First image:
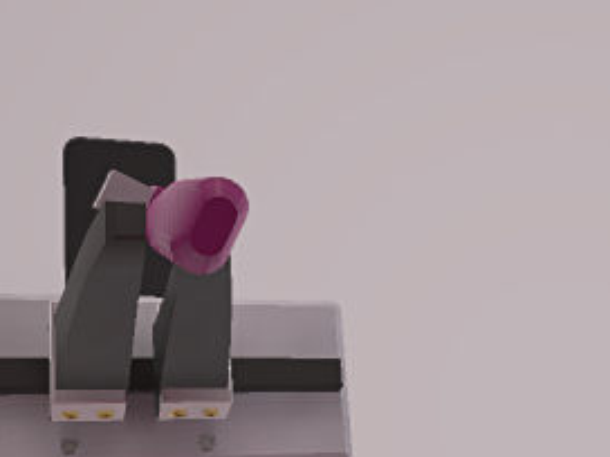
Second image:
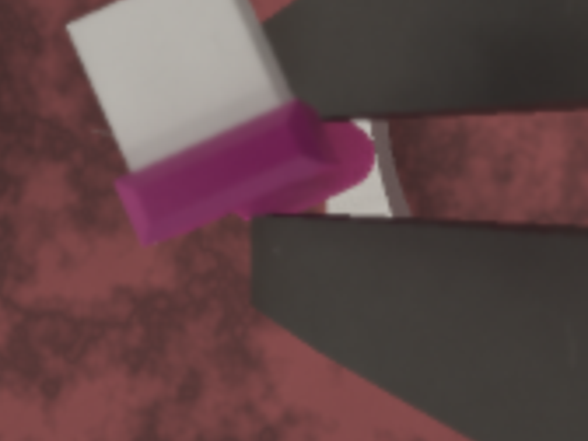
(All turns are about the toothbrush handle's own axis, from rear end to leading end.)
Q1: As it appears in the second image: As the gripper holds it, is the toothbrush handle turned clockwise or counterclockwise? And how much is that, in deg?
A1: 24° counterclockwise
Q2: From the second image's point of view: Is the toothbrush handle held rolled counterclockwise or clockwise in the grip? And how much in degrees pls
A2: 24° counterclockwise
